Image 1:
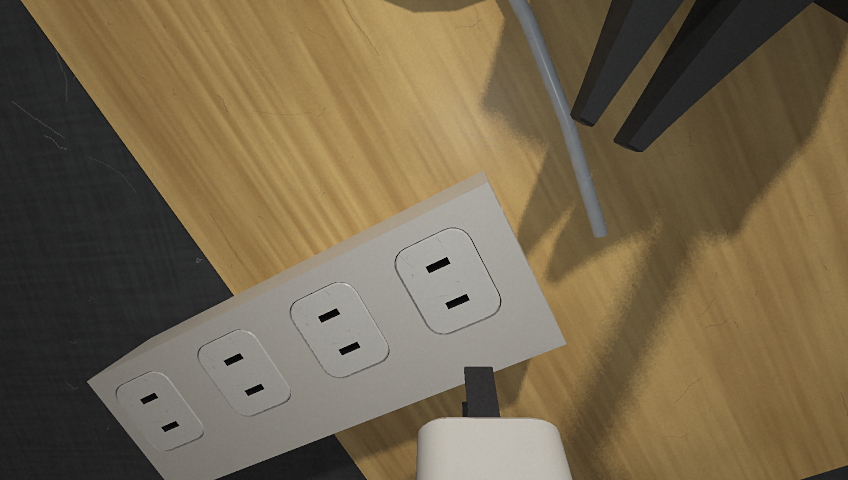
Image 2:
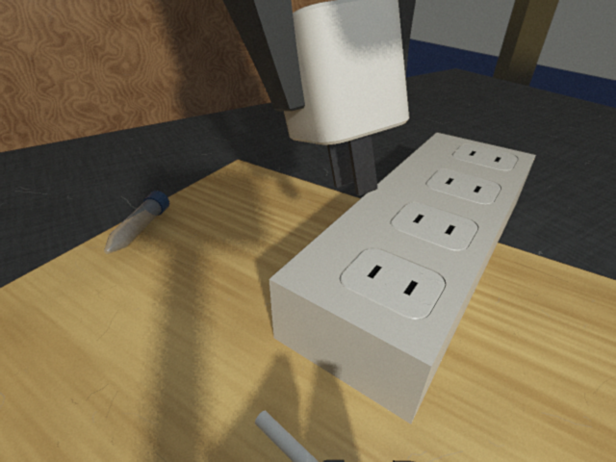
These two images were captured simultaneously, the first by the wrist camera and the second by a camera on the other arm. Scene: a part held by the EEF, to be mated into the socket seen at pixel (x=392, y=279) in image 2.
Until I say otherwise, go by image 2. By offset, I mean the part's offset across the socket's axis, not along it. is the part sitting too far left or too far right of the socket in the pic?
too far left
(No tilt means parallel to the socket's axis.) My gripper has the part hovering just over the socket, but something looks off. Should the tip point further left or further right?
Further left.
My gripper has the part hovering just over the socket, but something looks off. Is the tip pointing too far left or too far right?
Too far right.
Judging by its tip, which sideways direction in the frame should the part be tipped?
Left
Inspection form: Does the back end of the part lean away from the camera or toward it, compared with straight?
The back end leans 10° away from the camera.
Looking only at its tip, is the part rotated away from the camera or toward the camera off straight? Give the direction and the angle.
Toward the camera, 10°
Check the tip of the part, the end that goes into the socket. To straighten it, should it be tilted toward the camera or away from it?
Away from it
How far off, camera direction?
5.1 mm too far from the camera.
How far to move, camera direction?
5.1 mm toward the camera.
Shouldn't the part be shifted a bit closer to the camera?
Yes
